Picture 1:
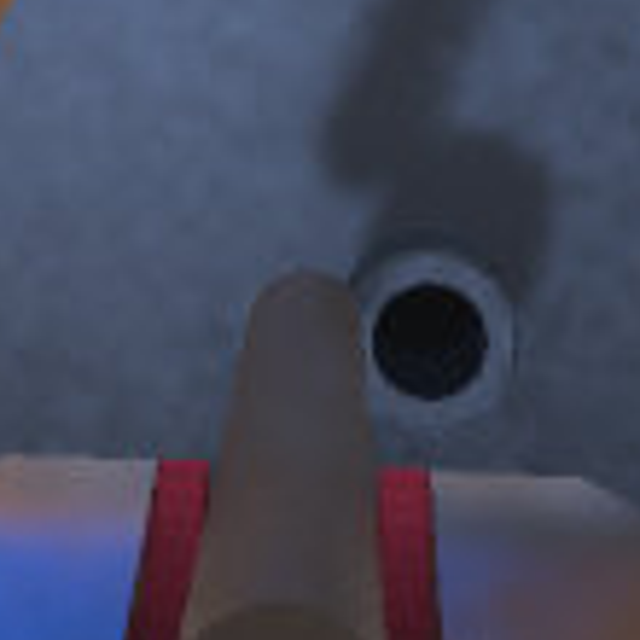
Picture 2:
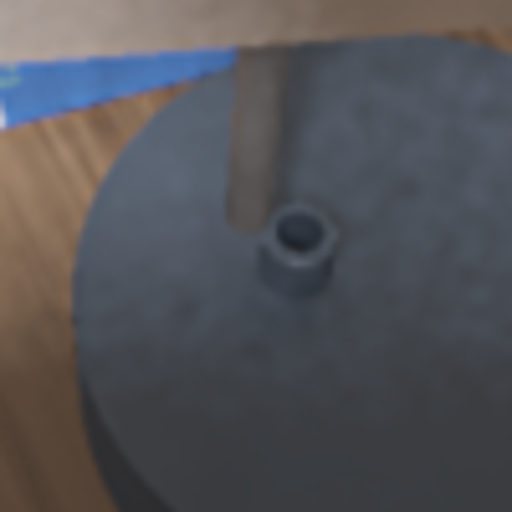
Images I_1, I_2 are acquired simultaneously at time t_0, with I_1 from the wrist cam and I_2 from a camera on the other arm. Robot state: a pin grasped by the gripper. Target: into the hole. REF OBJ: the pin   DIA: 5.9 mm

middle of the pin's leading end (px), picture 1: (305, 328)
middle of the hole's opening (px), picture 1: (429, 341)
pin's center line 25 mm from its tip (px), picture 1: (299, 410)
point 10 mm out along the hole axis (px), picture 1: (436, 371)
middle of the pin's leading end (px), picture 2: (248, 214)
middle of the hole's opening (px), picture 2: (299, 232)
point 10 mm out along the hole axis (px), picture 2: (305, 186)
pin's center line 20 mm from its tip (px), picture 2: (257, 117)
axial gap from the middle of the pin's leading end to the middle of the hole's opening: 3.4 mm
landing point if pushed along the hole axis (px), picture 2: (247, 229)
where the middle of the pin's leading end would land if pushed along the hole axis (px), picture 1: (306, 319)
